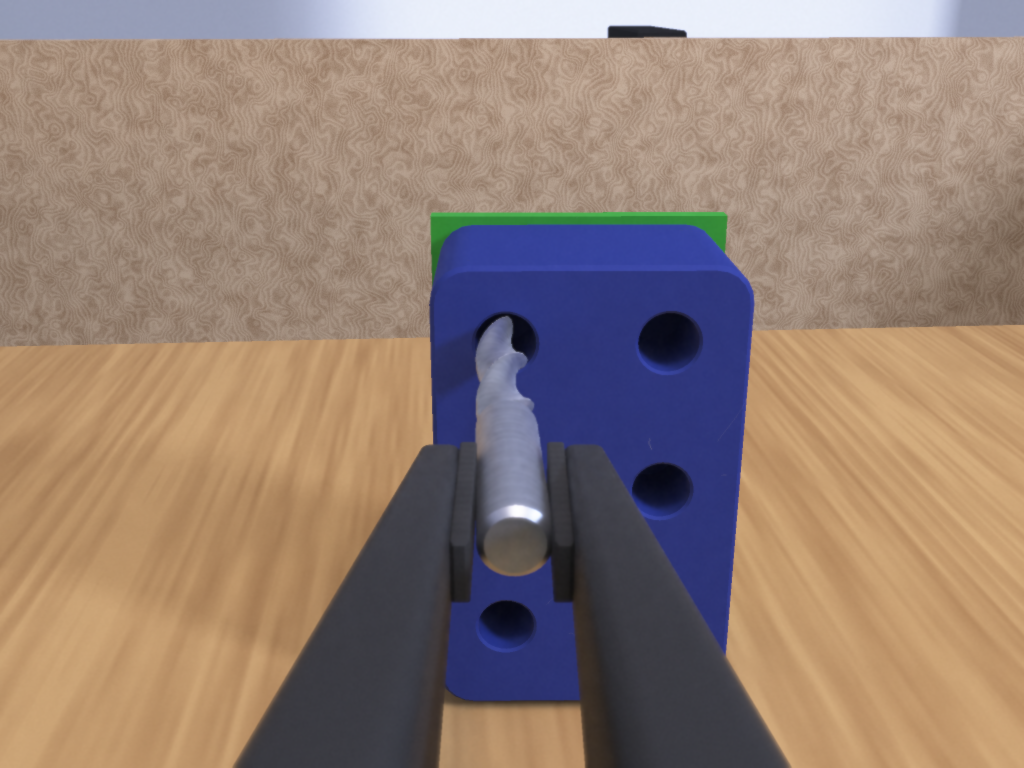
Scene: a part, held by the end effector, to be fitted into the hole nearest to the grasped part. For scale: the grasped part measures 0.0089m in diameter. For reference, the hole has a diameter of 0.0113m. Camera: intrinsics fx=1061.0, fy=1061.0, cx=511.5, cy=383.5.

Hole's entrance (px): [505, 343]
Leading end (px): [499, 338]
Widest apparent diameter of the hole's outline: 62 px
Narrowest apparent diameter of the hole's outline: 58 px
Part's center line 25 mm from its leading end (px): [503, 383]
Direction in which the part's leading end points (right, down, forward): [-0.03, -0.33, 0.94]
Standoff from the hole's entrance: 0.3 mm
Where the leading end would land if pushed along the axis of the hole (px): [499, 338]
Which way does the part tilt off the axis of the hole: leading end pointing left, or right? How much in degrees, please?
1.2° left
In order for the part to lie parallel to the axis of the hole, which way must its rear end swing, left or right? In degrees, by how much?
1.2° left
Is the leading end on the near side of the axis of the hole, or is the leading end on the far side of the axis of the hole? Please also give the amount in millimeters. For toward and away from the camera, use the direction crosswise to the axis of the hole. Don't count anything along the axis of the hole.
1.1 mm to the near side
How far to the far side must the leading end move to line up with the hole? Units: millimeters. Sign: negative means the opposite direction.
1.1
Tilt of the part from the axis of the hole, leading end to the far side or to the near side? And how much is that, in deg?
0.9° to the far side
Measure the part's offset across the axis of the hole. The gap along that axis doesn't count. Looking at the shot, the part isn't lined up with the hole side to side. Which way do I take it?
Right
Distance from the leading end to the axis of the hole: 1.5 mm
